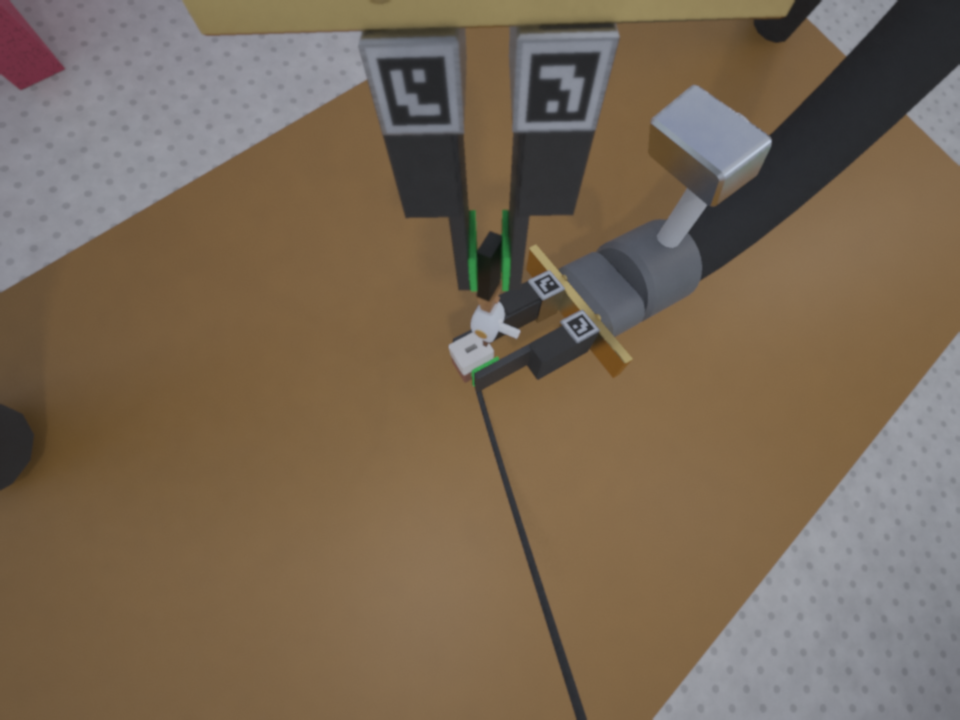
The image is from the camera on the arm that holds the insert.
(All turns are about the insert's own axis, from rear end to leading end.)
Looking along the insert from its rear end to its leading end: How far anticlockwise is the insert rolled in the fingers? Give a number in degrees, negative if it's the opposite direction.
-26
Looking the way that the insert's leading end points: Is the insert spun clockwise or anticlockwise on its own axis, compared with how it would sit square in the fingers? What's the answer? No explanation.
Clockwise
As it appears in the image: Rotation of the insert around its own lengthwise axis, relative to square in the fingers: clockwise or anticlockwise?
Clockwise
